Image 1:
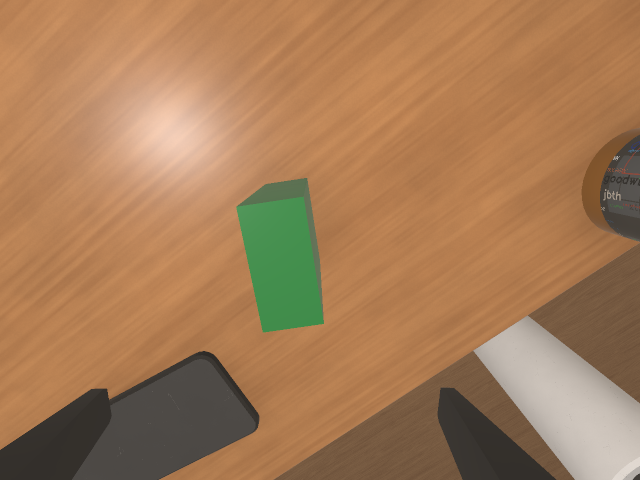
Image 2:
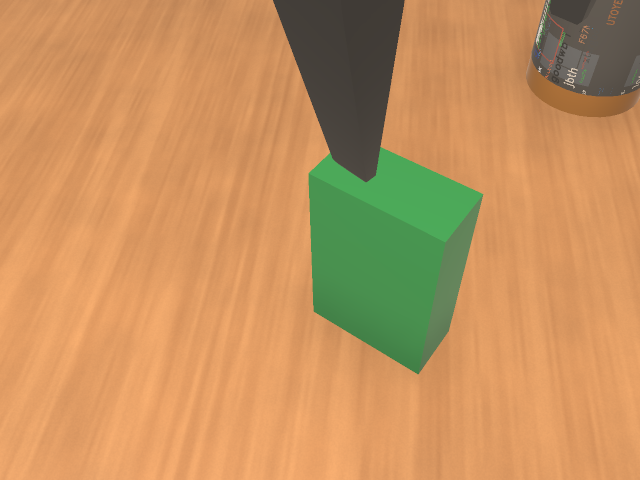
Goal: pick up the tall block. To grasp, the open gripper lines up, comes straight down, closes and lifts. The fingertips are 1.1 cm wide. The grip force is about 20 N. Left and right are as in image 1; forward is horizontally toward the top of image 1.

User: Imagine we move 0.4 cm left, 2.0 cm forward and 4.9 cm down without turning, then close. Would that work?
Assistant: No

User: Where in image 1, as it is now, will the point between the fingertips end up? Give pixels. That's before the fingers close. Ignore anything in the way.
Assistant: [277, 273]

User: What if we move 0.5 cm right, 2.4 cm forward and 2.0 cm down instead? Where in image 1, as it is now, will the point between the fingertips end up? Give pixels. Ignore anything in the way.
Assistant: [294, 295]

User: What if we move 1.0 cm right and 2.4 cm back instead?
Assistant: [311, 467]
